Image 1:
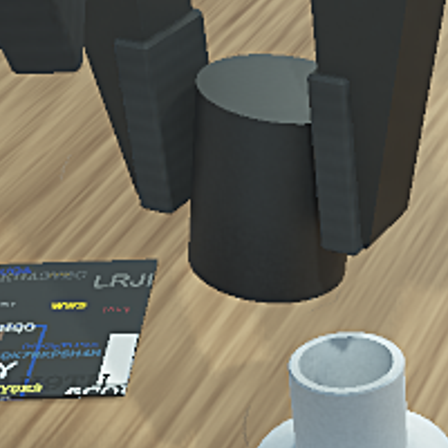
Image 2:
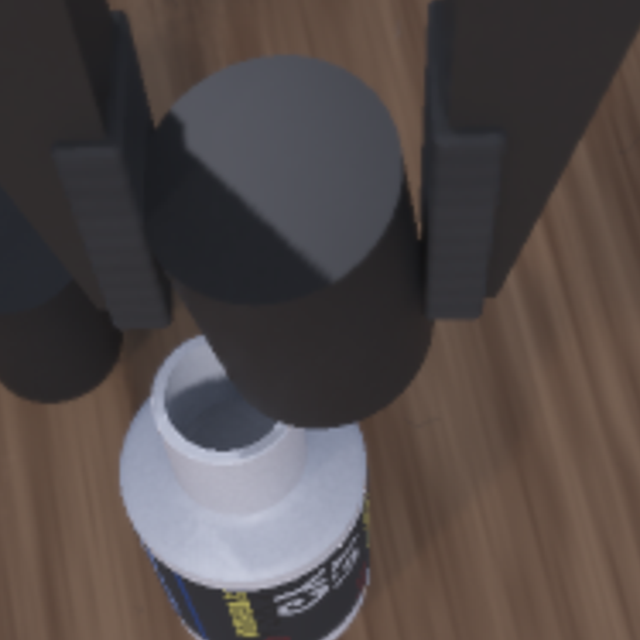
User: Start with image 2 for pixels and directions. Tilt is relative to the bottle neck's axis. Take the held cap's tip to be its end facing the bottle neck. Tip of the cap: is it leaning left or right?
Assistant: Right.
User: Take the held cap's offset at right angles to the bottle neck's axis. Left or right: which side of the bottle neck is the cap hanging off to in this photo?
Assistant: right
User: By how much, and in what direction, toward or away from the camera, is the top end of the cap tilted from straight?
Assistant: 4° toward the camera
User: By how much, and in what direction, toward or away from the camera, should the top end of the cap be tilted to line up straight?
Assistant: 4° away from the camera
